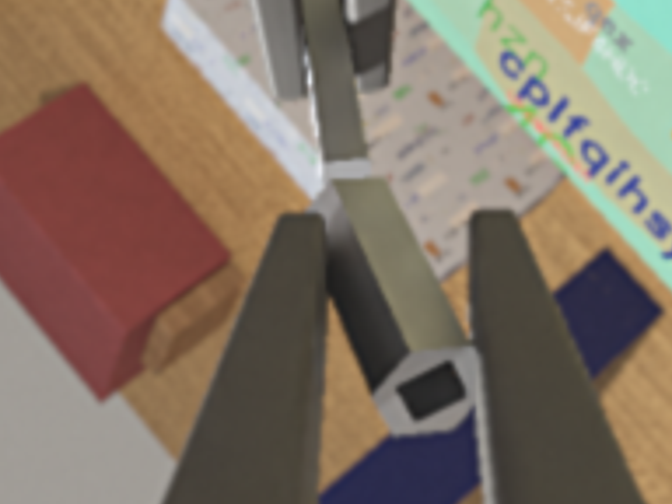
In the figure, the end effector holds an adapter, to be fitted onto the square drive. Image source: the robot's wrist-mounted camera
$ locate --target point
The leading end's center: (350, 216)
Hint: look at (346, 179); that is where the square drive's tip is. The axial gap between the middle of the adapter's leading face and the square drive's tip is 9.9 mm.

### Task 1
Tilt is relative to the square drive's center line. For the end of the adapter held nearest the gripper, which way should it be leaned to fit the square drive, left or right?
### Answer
left
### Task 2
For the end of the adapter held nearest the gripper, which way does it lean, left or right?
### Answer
right
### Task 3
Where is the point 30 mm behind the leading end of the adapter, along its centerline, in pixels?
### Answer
(426, 378)
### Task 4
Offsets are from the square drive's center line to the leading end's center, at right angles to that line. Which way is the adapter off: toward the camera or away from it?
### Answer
Toward the camera, 2.6 mm.
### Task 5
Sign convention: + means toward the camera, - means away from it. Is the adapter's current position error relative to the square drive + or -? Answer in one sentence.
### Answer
The error is +.
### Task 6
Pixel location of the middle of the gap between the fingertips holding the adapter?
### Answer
(397, 261)
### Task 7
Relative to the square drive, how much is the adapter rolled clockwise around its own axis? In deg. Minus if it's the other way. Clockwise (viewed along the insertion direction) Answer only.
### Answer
-18.5
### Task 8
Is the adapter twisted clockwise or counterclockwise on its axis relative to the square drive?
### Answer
counterclockwise
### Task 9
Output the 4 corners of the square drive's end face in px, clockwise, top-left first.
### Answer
(321, 163), (370, 158), (371, 194), (323, 199)
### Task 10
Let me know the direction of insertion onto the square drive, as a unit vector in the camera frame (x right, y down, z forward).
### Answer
[-0.12, -0.67, 0.73]
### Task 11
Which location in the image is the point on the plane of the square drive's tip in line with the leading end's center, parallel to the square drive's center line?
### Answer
(342, 164)
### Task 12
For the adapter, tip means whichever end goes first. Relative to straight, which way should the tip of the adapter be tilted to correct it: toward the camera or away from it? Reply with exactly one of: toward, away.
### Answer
toward
